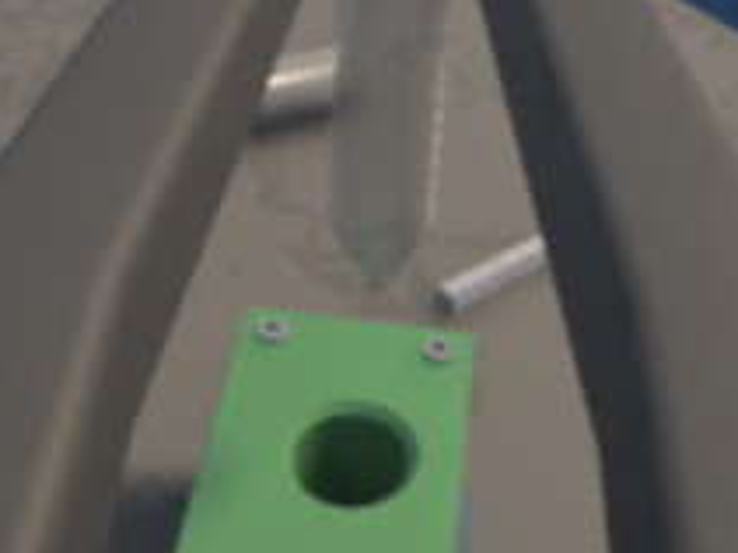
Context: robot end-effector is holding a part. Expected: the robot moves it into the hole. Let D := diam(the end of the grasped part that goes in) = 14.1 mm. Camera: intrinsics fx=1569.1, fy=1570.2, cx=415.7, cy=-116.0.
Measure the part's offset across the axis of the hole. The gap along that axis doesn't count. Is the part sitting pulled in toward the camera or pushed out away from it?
Pushed out away from the camera, 4.7 mm.
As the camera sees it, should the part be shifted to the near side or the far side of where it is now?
the near side
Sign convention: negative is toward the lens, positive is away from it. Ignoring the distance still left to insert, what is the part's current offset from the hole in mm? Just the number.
4.7
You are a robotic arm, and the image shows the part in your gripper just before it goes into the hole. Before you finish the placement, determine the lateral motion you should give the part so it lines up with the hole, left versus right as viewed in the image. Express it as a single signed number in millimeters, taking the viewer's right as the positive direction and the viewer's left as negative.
-2.3 mm
